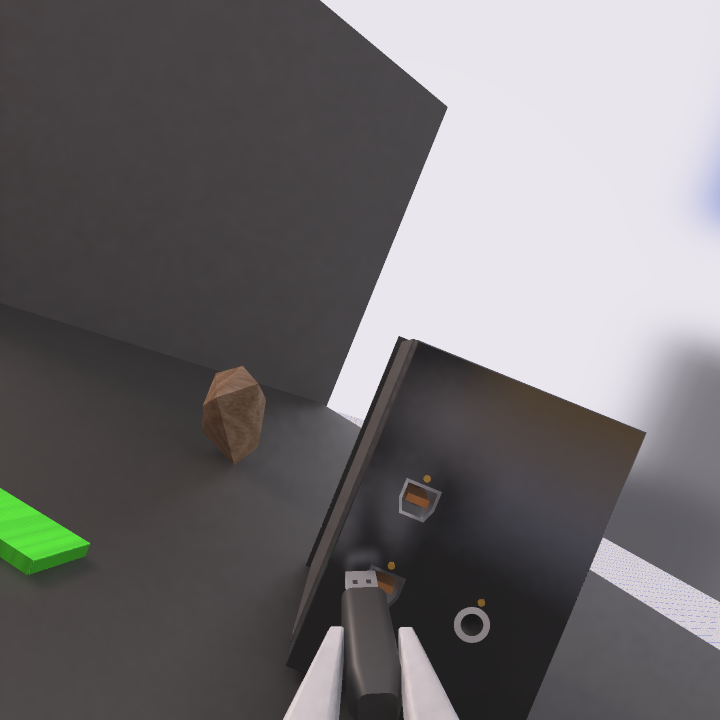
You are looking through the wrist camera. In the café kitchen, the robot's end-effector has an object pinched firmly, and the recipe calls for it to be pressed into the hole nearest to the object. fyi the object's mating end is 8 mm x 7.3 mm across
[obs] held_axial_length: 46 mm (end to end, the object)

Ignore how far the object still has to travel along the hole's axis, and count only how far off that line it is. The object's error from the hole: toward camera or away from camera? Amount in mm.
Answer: Toward camera, 2.5 mm.
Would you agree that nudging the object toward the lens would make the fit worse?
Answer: Yes
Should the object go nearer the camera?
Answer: No
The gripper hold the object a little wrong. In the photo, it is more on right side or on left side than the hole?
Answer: Left side
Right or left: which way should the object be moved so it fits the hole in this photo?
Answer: right
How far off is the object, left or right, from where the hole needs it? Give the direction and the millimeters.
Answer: 6.0 mm left
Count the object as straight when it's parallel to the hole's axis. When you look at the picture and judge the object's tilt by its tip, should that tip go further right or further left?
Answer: The tip should go further right.
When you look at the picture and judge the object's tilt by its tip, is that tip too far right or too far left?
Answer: The tip is too far left.
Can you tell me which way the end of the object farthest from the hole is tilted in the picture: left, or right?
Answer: Right
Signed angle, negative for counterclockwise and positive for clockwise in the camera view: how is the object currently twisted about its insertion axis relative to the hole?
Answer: -22°
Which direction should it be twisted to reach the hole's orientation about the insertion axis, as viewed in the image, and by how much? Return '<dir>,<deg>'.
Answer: clockwise,22
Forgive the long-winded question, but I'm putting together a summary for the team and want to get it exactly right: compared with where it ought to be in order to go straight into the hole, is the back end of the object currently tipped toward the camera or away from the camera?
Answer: Away
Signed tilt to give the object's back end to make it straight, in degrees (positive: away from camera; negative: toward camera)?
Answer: -8°
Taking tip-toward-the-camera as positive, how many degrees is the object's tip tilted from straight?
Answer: 8 degrees
